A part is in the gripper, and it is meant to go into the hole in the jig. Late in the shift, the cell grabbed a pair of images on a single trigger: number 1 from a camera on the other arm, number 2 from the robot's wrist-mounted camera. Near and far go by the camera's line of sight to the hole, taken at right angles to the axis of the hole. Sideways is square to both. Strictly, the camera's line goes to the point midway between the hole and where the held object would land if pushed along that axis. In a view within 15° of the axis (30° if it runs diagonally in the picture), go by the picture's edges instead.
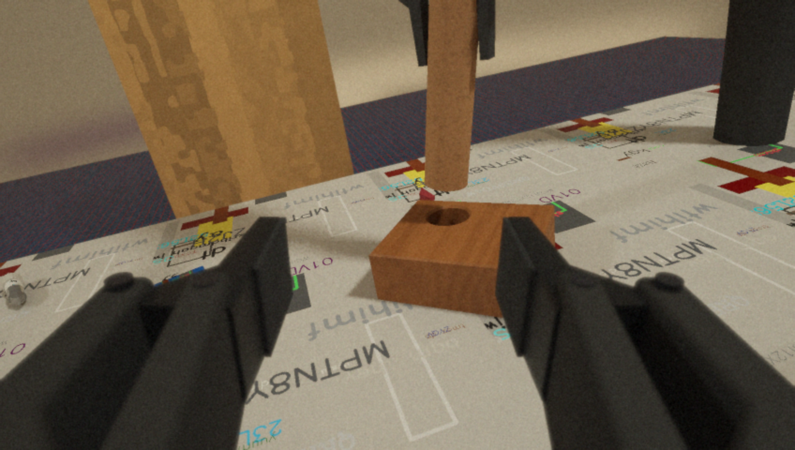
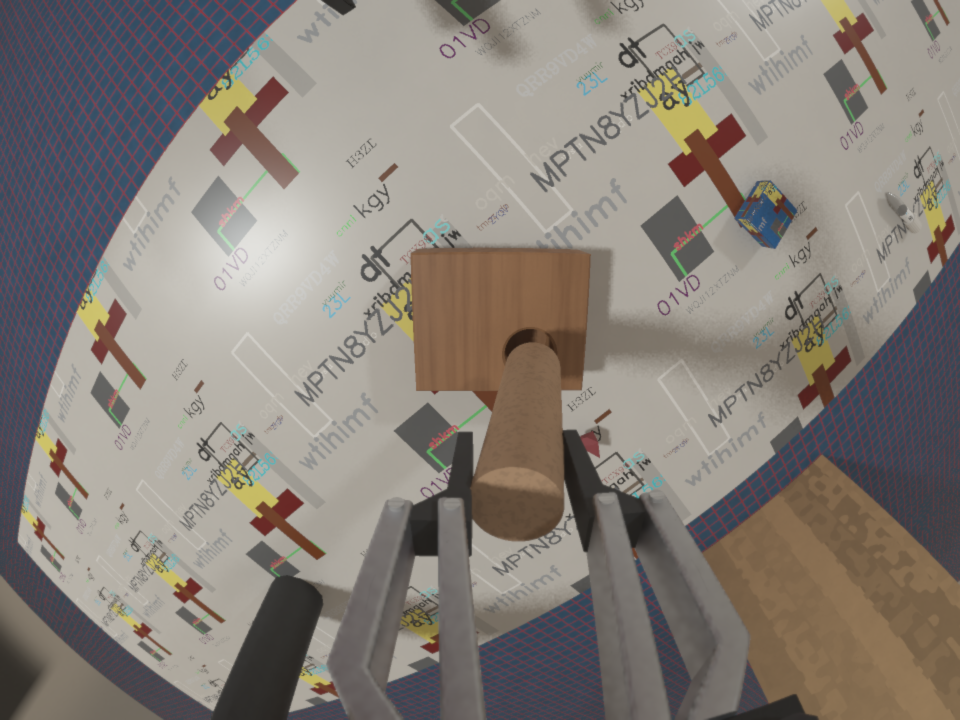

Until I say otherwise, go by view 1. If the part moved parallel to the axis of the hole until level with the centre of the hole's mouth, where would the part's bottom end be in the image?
(449, 215)
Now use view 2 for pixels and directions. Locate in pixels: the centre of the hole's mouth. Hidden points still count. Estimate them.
(529, 353)
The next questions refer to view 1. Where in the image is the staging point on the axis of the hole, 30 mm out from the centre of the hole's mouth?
(443, 174)
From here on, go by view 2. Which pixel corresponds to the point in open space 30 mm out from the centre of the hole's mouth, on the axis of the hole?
(536, 372)
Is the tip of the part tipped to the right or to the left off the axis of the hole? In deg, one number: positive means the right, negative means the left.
8.9
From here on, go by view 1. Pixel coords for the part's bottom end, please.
(445, 182)
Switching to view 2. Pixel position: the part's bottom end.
(532, 368)
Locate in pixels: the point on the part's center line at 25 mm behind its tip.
(530, 388)
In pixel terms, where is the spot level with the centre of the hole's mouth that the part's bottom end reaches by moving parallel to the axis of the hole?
(528, 354)
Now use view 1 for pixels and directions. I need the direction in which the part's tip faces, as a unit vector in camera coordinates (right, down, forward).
[0.01, 0.88, 0.47]
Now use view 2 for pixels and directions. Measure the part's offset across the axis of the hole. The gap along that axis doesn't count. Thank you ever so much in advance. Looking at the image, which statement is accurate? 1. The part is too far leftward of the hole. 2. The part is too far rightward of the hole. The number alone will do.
1
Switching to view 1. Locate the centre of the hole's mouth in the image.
(448, 215)
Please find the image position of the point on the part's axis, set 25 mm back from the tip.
(447, 146)
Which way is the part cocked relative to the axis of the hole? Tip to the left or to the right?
left
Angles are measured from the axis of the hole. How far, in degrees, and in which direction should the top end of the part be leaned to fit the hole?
8.9° to the left
